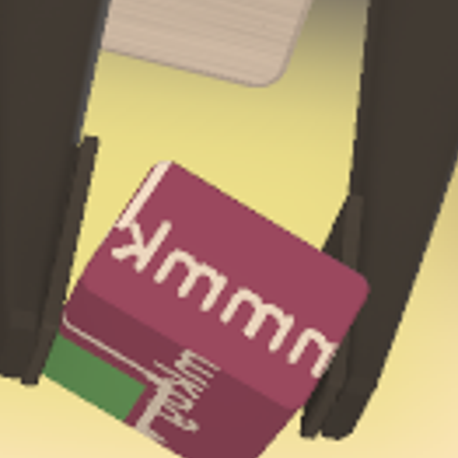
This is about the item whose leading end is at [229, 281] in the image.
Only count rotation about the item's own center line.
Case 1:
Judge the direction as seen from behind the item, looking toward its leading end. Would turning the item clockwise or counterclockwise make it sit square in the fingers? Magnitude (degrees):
clockwise, 20°

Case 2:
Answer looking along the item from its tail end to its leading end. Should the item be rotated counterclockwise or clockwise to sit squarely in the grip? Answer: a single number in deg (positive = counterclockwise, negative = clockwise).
-20

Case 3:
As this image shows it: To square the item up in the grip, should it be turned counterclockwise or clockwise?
counterclockwise

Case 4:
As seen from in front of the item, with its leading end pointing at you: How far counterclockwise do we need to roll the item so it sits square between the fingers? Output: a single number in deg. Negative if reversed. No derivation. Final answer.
20
